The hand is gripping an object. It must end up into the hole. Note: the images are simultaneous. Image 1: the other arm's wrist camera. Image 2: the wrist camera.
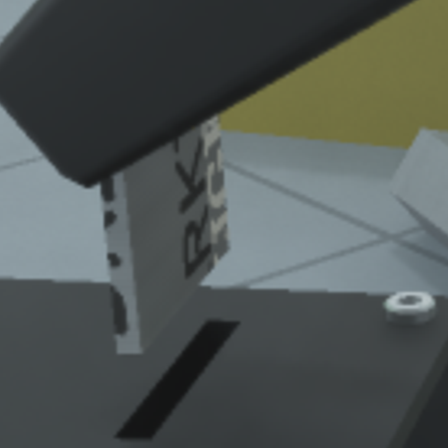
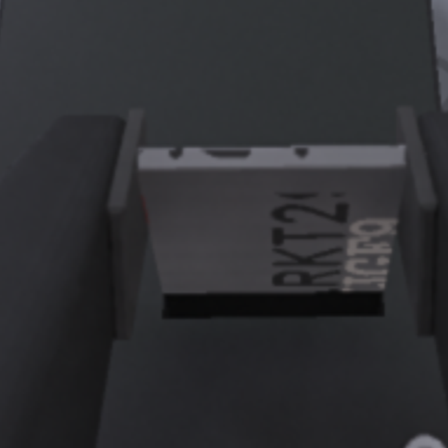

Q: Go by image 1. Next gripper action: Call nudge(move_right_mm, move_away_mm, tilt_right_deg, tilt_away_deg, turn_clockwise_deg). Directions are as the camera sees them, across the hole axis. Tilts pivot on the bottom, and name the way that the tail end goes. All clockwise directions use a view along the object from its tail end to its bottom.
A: nudge(-0.3, 0.1, 0, 0, 0)

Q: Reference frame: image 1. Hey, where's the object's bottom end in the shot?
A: (176, 300)

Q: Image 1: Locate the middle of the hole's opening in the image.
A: (180, 376)

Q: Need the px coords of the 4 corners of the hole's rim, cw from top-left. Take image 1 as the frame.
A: (207, 319), (241, 321), (150, 440), (112, 438)

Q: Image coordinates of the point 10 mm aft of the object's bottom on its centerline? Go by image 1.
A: (166, 194)

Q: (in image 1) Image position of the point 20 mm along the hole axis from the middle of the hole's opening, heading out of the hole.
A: (160, 165)

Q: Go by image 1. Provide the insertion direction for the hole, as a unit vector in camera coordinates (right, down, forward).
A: [0.05, 0.95, 0.31]

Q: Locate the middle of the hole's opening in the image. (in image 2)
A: (273, 303)

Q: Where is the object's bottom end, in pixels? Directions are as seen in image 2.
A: (273, 283)

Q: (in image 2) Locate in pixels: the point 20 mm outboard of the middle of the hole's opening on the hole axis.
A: (272, 236)

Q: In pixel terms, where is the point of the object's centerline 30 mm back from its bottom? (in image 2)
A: (271, 166)

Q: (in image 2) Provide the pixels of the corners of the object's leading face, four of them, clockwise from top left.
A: (163, 274), (382, 272), (383, 291), (162, 293)

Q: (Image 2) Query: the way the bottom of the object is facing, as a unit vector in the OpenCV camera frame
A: [0.01, 0.57, 0.82]

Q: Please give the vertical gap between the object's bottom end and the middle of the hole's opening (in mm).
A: 7.4 mm

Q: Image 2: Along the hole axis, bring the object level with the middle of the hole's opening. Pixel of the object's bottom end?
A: (273, 305)

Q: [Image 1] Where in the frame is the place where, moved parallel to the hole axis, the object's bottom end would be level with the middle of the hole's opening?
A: (183, 376)
